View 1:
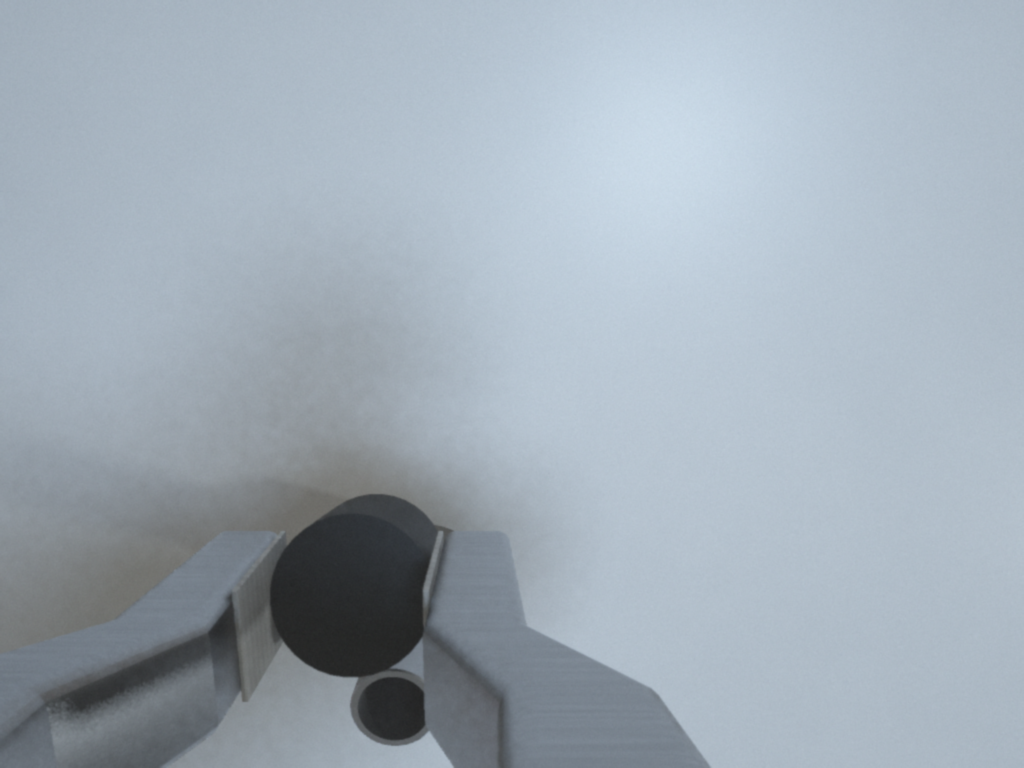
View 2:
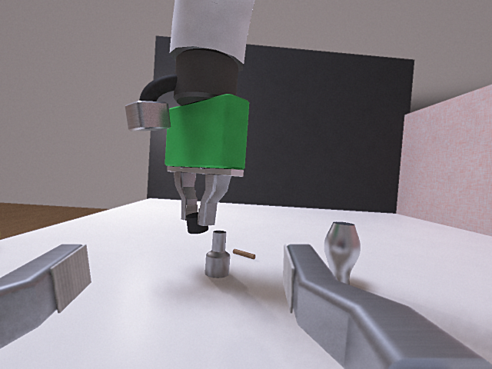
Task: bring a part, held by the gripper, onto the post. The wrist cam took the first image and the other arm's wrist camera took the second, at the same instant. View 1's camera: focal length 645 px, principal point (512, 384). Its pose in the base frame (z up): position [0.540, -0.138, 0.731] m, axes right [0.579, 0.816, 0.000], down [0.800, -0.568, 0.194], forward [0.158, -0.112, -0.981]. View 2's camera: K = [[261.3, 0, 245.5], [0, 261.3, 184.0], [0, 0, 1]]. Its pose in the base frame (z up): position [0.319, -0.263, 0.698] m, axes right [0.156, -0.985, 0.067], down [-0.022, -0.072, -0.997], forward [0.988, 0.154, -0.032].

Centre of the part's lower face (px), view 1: (376, 561)
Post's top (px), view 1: (393, 709)
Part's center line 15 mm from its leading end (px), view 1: (353, 593)
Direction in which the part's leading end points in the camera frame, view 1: [-0.01, 0.01, 1.00]
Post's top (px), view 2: (219, 231)
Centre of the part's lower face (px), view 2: (198, 230)
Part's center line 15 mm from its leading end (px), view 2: (196, 215)
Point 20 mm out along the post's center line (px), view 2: (220, 213)
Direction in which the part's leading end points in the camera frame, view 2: [0.09, 0.98, 0.17]
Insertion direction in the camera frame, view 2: [-0.07, 1.00, 0.03]
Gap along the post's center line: 4.4 mm
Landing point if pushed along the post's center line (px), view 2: (198, 234)
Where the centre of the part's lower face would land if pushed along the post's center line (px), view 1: (382, 548)
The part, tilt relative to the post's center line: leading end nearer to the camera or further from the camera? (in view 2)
Further
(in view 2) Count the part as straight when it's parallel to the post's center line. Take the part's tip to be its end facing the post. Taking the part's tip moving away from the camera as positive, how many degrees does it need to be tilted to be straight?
-7°
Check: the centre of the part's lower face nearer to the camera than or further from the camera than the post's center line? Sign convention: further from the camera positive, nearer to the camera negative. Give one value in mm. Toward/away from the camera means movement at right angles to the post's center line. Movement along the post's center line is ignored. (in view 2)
-18.2
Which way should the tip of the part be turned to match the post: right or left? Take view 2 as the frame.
Left
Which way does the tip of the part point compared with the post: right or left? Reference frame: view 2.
Right
